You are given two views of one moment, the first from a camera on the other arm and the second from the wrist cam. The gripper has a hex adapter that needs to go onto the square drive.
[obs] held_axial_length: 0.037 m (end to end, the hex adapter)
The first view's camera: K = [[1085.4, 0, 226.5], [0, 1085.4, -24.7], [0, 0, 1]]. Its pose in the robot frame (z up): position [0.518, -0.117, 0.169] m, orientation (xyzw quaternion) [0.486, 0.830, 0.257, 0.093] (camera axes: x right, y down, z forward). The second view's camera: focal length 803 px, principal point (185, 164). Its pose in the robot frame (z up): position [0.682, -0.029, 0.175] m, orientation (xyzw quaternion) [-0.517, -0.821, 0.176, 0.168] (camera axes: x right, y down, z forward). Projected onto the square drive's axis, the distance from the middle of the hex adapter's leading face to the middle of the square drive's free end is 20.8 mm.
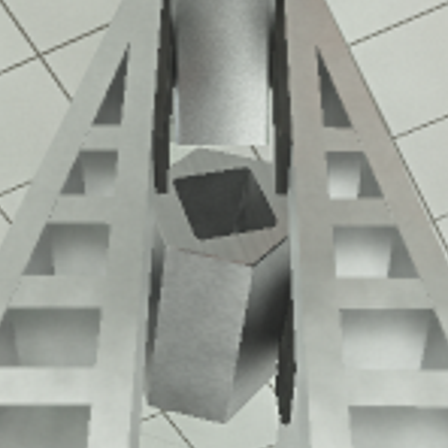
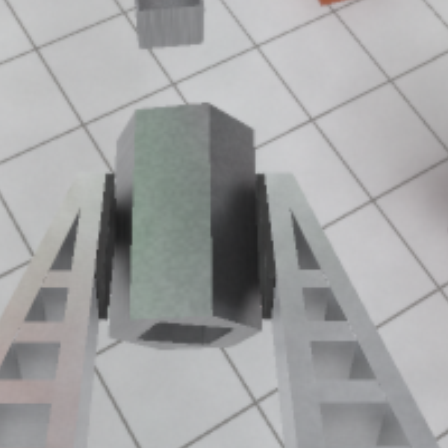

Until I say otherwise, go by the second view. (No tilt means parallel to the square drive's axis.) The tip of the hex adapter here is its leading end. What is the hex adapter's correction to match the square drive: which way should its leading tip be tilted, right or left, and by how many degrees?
Left, 5.9 degrees
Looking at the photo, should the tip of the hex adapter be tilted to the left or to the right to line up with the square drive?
To the left.
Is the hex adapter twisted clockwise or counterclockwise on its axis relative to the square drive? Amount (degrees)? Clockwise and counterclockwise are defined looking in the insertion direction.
Clockwise, 19.2°
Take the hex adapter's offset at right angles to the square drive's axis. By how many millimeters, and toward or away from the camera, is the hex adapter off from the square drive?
4.1 mm away from the camera.
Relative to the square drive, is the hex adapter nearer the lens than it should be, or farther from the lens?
Farther
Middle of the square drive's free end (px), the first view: (222, 114)
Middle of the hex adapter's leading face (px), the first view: (224, 202)
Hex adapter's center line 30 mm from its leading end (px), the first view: (204, 331)
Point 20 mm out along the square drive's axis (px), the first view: (221, 218)
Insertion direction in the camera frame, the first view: [0.01, -0.84, -0.55]
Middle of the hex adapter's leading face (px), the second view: (184, 134)
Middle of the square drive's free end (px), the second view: (170, 28)
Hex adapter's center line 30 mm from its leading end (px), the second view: (184, 292)
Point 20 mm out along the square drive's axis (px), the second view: (181, 120)
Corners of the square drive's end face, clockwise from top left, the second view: (135, 11), (204, 5), (203, 43), (139, 49)
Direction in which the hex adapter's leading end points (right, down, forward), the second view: [0.00, -0.91, 0.42]
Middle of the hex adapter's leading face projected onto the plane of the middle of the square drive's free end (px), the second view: (173, 40)
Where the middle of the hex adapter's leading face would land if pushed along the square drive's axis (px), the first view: (225, 95)
